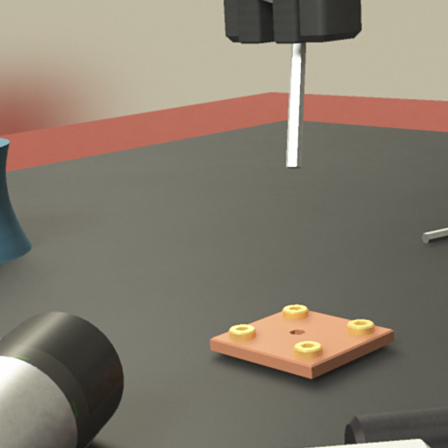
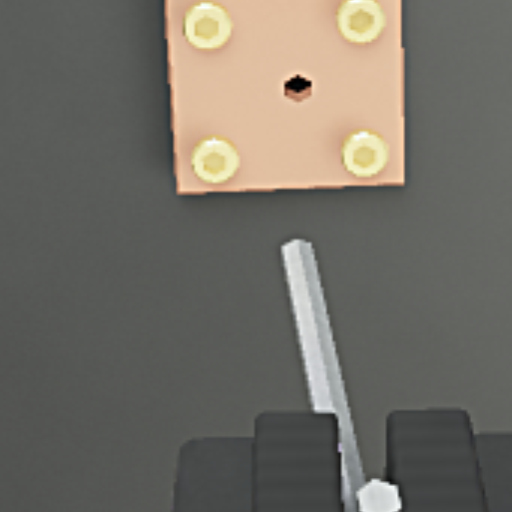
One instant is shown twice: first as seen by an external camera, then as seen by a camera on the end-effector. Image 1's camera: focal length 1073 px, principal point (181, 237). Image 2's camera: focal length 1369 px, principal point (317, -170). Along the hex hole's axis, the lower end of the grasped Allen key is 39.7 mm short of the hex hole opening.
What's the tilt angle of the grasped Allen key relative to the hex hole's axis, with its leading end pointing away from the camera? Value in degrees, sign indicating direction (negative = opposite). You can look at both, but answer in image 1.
-17.9
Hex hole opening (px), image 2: (298, 88)
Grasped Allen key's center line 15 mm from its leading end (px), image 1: (296, 103)
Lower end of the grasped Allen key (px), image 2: (296, 249)

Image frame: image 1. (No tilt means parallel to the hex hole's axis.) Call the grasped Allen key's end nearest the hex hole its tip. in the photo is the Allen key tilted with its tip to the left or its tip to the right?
left

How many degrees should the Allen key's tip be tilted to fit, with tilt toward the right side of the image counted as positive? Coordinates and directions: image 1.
4.6°
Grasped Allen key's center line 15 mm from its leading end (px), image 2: (321, 367)

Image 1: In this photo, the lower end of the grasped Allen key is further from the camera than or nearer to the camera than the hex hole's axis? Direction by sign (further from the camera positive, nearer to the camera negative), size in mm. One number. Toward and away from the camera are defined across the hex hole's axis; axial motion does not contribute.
-0.2

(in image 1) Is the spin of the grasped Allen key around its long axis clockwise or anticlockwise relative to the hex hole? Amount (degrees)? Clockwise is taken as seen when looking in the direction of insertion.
Hard to tell from this view: somewhere between 16.0 degrees clockwise and 12.0 degrees anticlockwise. I'd look again from closer, or from another side.
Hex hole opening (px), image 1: (297, 332)
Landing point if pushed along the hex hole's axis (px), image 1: (300, 332)
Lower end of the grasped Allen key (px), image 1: (293, 167)
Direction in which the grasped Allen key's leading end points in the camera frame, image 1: [-0.05, 1.00, -0.07]
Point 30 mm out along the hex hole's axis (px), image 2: (300, 201)
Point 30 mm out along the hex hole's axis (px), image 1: (292, 209)
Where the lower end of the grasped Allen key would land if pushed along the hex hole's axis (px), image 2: (293, 90)
